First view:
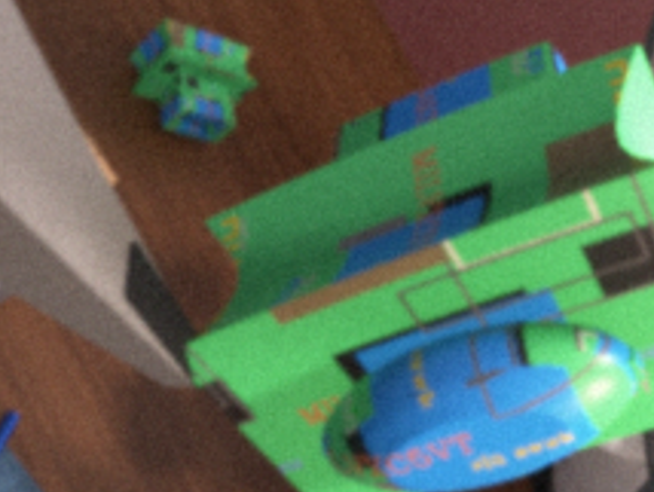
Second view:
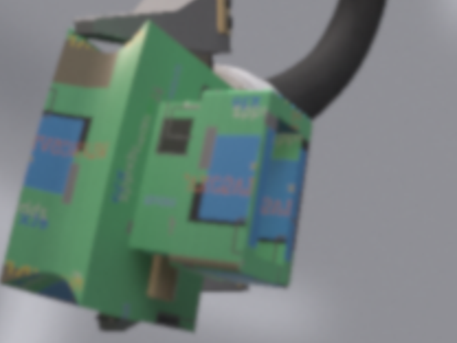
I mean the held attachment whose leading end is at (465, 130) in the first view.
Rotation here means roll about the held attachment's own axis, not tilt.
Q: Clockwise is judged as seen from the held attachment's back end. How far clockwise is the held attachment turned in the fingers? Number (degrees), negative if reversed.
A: -25

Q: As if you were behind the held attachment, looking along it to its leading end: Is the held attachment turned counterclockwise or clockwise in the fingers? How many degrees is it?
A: Counterclockwise, 25 degrees

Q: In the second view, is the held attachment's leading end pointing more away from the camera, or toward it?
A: Toward

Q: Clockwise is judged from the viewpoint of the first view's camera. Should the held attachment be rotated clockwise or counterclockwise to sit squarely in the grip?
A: Clockwise
